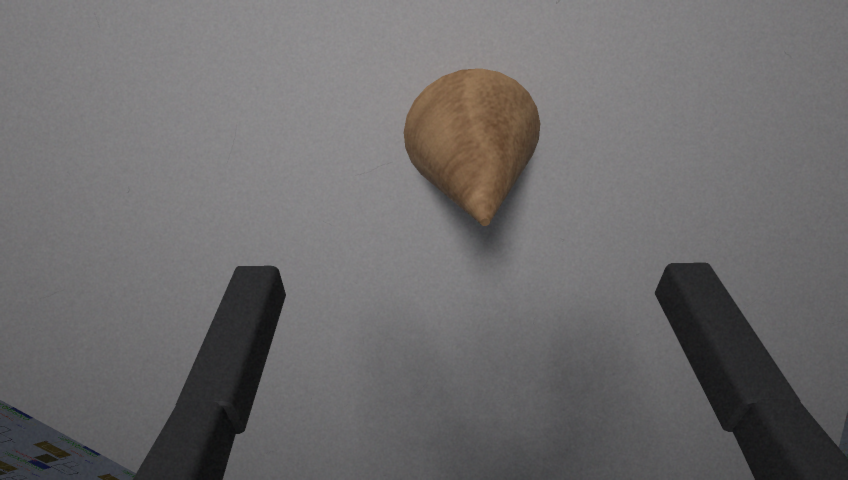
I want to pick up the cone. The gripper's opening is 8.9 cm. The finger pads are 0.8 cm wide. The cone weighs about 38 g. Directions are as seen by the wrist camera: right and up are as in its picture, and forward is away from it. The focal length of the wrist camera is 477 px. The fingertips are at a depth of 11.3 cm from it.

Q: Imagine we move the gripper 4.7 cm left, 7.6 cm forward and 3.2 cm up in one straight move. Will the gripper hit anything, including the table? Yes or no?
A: Yes

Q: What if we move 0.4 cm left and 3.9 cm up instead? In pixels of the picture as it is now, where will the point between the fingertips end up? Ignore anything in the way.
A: (452, 113)

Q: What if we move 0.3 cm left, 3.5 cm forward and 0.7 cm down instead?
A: (451, 291)
